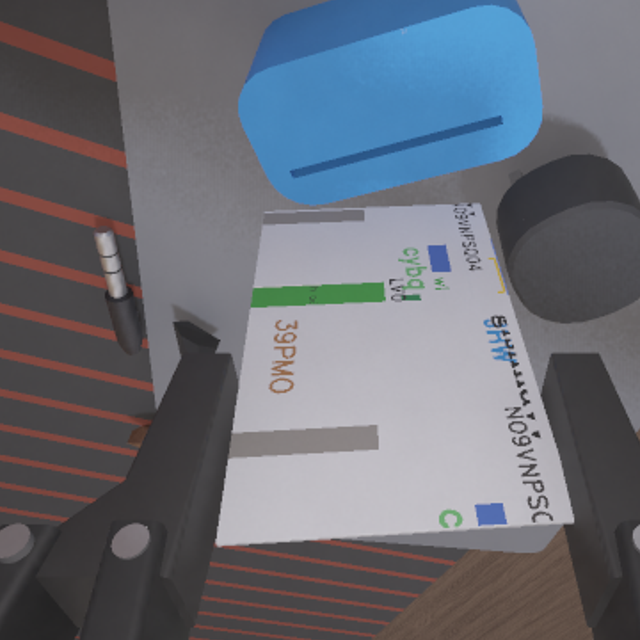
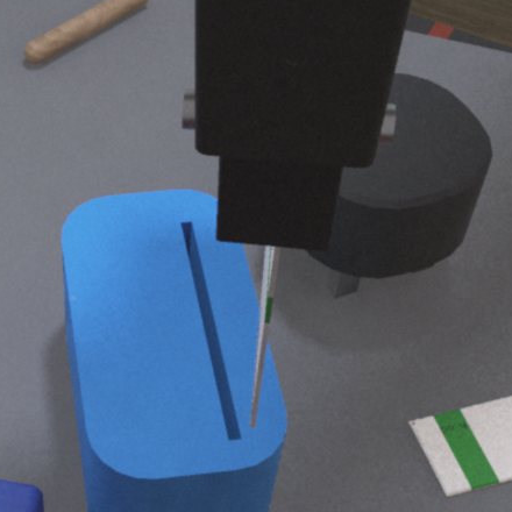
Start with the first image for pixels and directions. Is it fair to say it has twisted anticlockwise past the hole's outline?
No

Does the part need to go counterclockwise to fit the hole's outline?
Yes

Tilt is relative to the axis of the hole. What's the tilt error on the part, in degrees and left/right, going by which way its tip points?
3° left

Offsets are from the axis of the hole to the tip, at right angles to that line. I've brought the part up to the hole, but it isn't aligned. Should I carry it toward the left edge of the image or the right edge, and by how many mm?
The right edge, 5.1 mm

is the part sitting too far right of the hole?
no

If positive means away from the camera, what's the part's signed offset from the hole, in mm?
+10.1 mm

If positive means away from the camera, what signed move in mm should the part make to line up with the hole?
-10.1 mm
